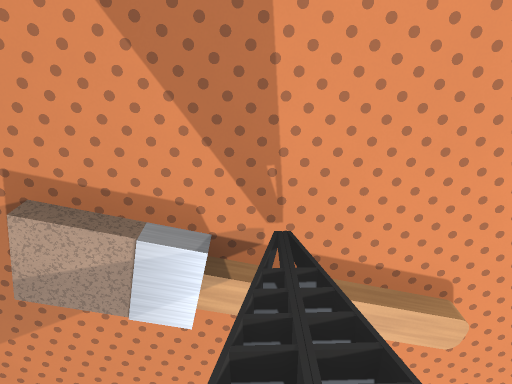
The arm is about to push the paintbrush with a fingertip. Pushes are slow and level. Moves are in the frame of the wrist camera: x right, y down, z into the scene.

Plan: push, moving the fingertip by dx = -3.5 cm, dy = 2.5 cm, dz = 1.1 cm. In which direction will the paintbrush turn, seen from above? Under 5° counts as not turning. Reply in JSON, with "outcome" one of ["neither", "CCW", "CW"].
{"outcome": "neither"}

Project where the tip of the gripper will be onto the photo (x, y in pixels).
[195, 295]

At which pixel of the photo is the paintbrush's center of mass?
[216, 284]

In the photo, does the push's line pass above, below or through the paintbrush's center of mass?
Through it

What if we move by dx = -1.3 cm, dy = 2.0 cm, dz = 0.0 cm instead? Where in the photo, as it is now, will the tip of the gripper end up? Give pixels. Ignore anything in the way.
[249, 291]

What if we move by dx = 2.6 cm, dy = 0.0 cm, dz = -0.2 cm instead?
[352, 239]
